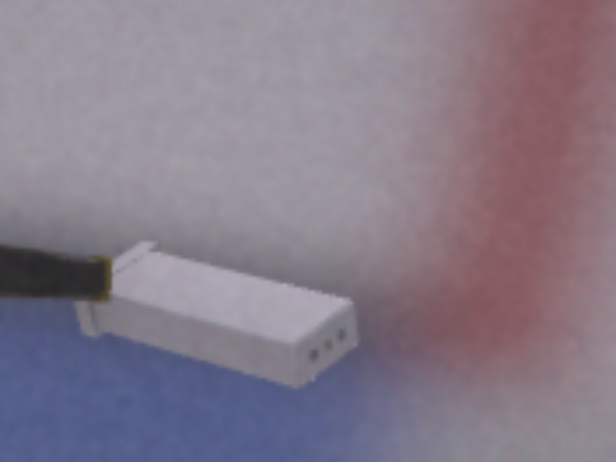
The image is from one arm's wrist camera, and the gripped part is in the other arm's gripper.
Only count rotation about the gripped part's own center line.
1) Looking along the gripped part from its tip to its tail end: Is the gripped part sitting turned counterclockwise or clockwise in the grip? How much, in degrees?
counterclockwise, 29.5 deg
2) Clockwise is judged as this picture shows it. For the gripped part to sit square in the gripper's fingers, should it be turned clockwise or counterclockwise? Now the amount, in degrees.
clockwise, 29.5 deg
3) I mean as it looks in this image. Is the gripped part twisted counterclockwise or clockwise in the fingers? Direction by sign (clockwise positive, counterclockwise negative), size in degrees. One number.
-29.5
